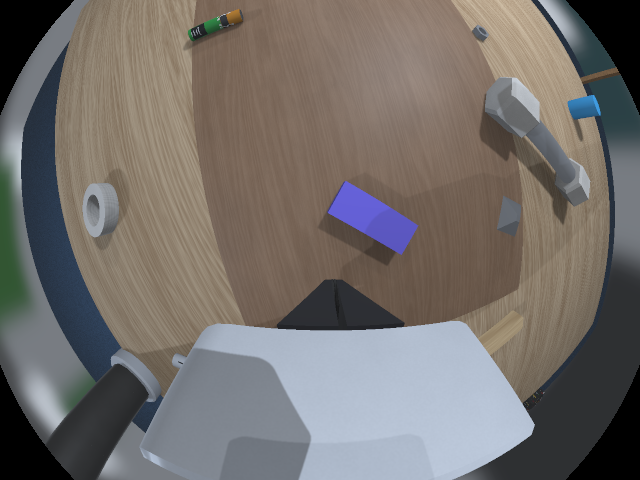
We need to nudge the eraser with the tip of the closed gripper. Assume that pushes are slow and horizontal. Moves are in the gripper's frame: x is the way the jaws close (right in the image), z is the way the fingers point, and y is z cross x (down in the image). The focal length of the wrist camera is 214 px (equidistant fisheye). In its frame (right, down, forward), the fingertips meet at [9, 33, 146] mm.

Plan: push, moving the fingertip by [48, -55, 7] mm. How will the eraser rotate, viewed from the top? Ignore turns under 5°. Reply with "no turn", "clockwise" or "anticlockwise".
anticlockwise

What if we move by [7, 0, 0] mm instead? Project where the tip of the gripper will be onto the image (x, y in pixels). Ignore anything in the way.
[342, 287]

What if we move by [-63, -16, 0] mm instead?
[242, 264]
